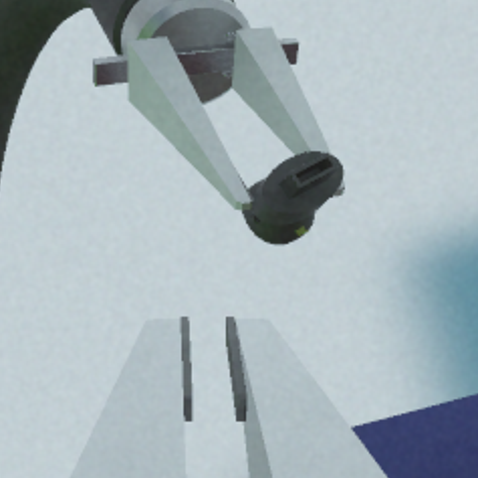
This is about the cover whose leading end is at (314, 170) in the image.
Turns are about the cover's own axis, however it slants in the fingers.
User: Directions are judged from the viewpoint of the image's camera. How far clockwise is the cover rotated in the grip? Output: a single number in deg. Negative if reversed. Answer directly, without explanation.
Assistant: -18
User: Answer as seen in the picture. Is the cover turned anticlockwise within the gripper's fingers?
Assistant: yes
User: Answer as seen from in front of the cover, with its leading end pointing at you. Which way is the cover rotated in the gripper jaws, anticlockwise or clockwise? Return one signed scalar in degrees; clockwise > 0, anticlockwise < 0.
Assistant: -18
